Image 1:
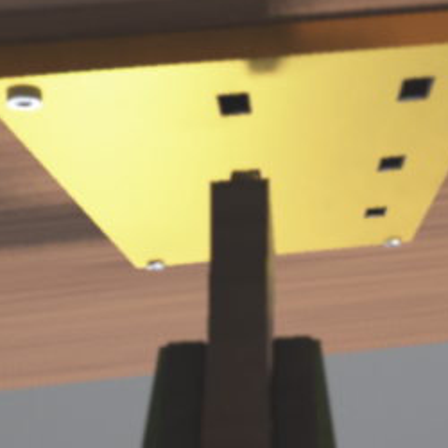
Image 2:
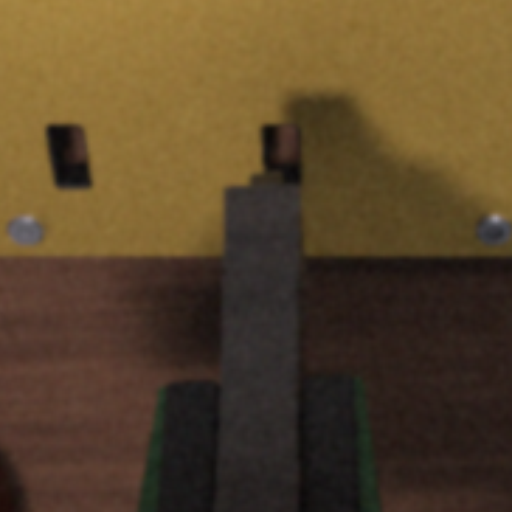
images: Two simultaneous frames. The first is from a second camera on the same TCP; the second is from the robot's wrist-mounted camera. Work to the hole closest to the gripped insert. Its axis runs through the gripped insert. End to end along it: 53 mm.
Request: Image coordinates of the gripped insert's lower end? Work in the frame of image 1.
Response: (244, 184)
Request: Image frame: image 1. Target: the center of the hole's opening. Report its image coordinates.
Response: (234, 104)
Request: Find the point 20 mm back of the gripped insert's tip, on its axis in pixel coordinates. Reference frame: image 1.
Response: (243, 312)
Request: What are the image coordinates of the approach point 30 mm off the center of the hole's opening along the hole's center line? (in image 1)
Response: (246, 312)
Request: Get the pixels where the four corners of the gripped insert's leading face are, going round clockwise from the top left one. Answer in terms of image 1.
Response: (231, 169), (255, 168), (258, 199), (235, 200)
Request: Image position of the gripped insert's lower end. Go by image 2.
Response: (267, 192)
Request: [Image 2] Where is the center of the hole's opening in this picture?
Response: (281, 157)
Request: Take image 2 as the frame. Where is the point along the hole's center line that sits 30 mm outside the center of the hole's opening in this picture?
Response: (261, 332)
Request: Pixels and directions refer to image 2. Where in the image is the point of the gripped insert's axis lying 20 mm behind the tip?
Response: (265, 352)
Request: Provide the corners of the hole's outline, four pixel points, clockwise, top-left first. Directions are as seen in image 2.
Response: (263, 127), (296, 127), (299, 186), (267, 186)
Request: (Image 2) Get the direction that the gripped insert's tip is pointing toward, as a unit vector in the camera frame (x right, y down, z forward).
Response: [-0.05, -0.73, 0.68]
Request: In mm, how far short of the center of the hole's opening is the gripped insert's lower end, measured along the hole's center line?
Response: 11.4 mm
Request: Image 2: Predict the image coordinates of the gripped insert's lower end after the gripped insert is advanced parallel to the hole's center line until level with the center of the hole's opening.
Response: (275, 134)
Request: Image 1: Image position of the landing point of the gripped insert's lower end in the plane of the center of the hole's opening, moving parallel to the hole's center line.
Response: (240, 112)
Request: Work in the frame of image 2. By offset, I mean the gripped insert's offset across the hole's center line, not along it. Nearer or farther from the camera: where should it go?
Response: farther
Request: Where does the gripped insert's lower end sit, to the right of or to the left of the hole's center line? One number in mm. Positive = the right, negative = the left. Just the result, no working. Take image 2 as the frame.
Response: -1.2
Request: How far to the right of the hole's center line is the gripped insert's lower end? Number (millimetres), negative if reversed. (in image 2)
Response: -1.2
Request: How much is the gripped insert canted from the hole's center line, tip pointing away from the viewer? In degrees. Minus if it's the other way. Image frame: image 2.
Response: -18
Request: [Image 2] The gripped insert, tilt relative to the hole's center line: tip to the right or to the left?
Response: left
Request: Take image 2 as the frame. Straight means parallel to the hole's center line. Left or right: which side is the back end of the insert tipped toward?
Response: Right
